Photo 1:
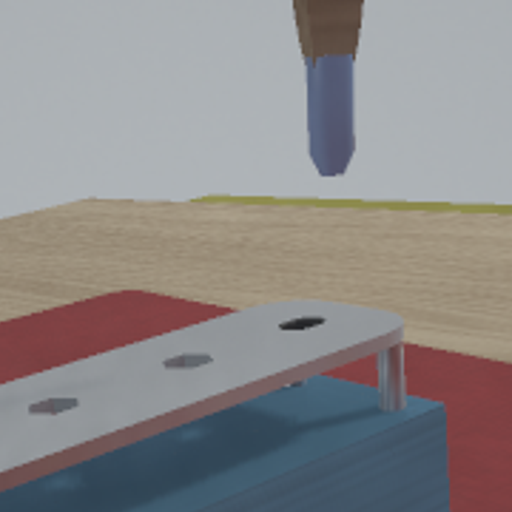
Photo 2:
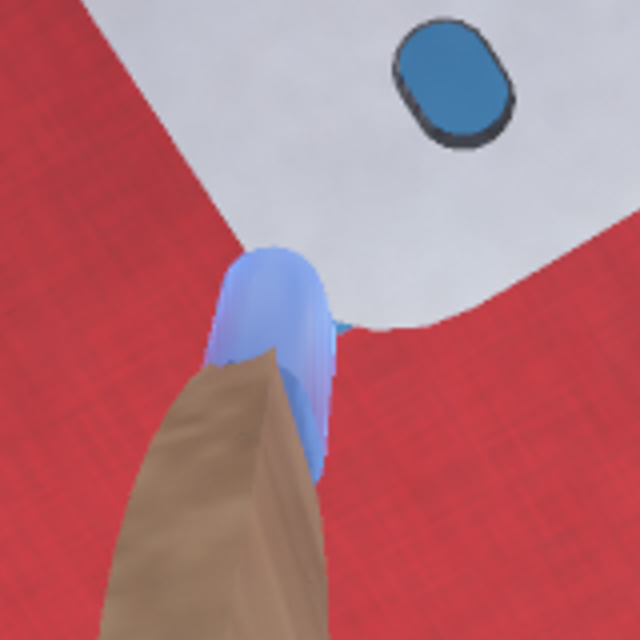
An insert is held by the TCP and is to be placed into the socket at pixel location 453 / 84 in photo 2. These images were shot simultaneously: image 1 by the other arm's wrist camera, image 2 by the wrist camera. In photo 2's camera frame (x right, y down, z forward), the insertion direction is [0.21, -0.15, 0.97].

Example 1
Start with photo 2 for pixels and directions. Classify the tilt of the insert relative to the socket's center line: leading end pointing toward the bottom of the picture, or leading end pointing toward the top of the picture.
Up
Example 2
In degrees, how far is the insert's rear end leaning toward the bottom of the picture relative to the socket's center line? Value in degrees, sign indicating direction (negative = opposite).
3
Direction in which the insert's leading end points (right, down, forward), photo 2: [0.19, -0.20, 0.96]
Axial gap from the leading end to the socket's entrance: 28.8 mm
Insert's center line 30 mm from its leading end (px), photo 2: (243, 526)
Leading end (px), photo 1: (332, 174)
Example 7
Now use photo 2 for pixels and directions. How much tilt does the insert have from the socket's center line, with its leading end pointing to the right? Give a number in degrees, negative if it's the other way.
-1
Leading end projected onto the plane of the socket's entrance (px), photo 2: (311, 162)
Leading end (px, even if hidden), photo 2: (283, 289)
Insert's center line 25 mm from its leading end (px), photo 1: (328, 25)
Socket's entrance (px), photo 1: (302, 323)
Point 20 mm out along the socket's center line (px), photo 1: (293, 219)
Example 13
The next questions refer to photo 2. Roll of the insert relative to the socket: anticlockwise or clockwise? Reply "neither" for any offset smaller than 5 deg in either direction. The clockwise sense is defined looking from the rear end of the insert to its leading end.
Clockwise
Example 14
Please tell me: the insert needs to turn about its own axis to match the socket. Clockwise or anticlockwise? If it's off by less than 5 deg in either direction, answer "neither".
Anticlockwise
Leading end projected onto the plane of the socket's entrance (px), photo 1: (343, 332)
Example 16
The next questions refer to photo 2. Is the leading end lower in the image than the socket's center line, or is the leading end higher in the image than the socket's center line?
Lower
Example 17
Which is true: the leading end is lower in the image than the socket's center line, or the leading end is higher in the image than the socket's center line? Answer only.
Lower
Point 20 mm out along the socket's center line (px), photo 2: (456, 158)
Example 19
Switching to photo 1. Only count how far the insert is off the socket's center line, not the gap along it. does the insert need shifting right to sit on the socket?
no
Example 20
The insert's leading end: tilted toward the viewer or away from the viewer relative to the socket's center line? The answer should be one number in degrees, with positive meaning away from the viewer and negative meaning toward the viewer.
-1
